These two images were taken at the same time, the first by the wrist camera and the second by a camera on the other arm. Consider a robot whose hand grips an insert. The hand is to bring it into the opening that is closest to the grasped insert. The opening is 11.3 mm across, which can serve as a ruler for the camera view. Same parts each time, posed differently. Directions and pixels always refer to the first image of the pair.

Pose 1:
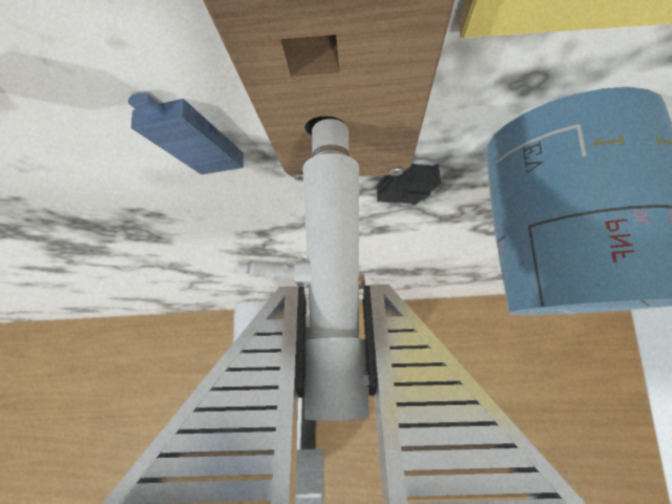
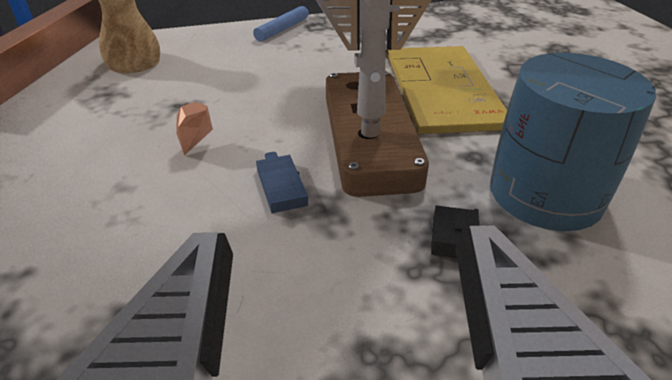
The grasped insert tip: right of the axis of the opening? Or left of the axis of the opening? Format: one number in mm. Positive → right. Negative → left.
1
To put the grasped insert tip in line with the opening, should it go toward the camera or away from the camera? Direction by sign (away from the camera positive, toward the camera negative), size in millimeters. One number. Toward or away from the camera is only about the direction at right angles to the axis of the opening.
0

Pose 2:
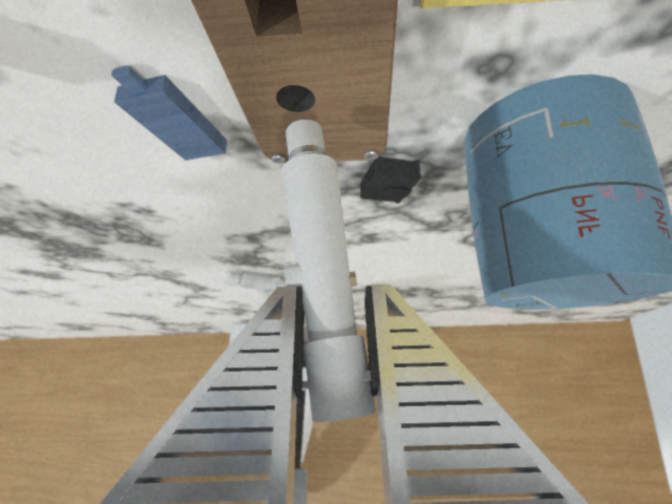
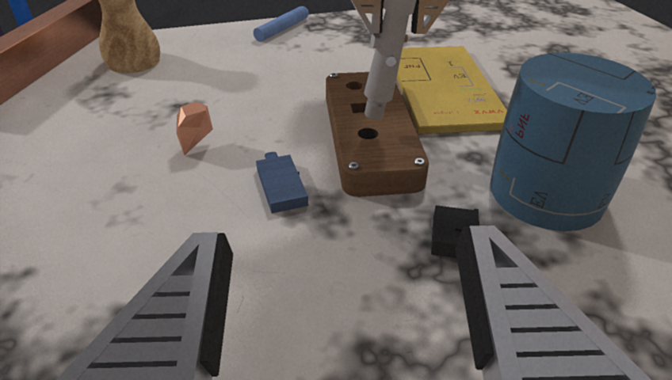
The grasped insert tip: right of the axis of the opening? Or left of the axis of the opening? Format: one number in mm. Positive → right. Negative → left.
3
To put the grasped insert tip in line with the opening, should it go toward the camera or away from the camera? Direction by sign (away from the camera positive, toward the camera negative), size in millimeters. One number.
1

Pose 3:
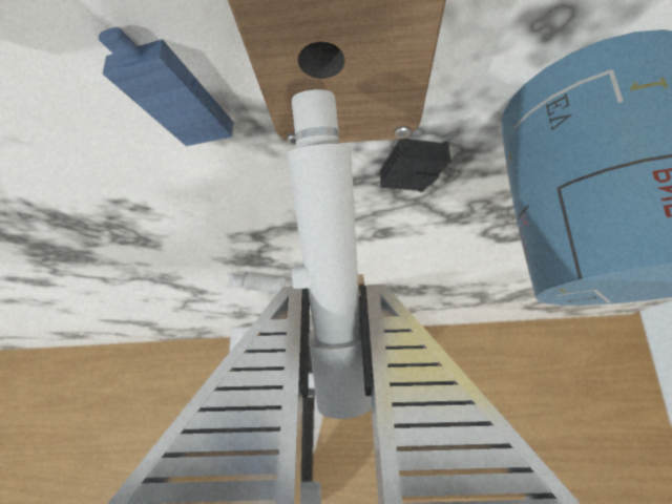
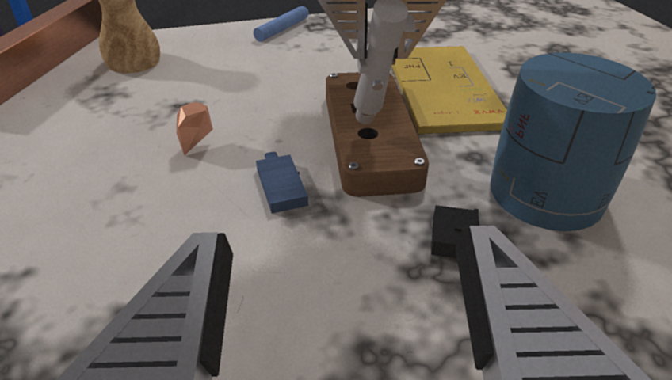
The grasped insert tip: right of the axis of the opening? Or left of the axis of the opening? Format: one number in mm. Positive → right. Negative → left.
-2
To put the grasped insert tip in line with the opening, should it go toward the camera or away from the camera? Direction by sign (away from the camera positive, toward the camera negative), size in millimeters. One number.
0

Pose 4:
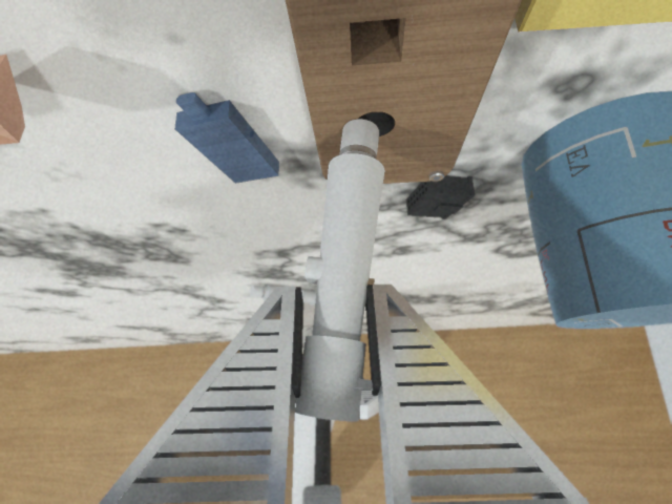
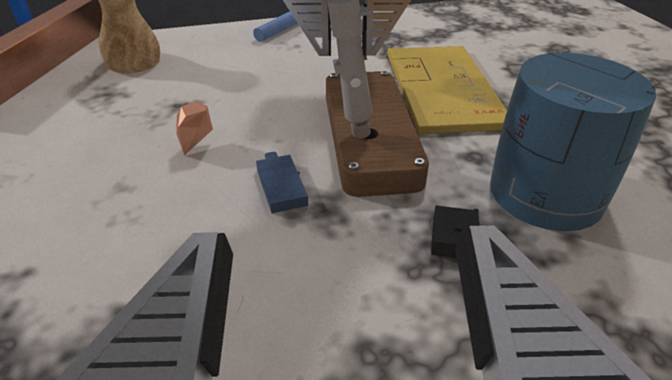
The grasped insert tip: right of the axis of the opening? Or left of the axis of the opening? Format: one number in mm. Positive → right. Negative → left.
-4
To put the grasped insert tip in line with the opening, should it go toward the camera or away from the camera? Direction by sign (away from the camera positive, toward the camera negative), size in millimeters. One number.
-1

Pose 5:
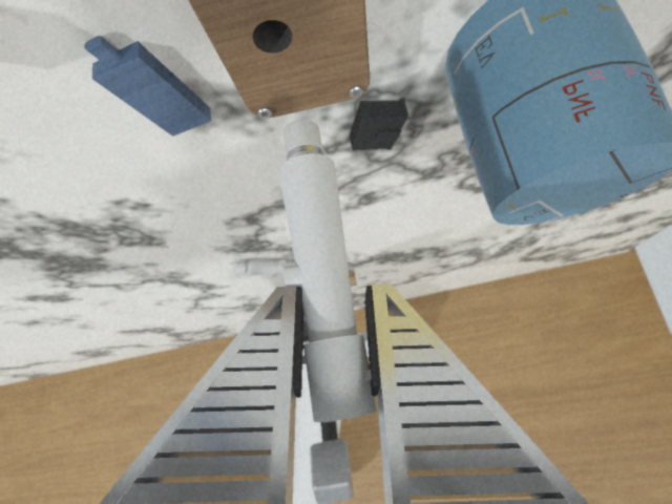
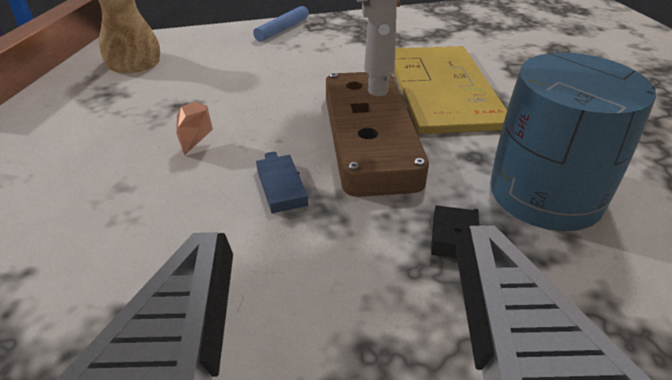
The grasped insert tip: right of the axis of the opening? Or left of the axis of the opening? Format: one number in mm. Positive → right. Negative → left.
4
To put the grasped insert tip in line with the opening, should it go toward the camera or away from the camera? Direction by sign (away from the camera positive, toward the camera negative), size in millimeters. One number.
-5
